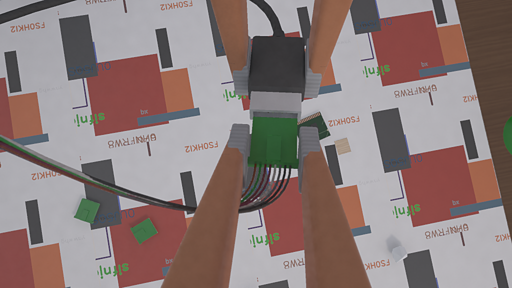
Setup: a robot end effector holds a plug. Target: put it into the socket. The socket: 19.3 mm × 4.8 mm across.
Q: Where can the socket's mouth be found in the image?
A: (275, 115)
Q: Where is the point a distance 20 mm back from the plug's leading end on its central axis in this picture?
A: (273, 160)
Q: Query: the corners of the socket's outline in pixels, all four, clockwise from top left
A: (253, 111), (297, 113), (297, 119), (253, 117)
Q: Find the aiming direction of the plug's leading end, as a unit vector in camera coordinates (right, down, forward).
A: [0.06, -0.85, 0.52]
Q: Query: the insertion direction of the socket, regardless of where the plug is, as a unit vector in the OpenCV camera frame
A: [0.06, -0.85, 0.52]
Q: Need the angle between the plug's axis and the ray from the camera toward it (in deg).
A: 55°
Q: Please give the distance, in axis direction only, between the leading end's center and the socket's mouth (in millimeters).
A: 2 mm
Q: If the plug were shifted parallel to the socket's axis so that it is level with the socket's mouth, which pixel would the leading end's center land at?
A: (275, 115)
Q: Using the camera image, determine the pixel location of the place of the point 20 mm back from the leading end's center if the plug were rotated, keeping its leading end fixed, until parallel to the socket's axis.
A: (273, 160)
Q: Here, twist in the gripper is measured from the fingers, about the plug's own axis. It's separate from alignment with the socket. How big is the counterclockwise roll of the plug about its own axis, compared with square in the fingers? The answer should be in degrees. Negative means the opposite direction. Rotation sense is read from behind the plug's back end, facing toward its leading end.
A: 0
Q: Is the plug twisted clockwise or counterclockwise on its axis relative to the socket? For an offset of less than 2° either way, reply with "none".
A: none
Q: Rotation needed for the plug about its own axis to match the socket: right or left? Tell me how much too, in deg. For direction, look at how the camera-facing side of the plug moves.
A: 0°
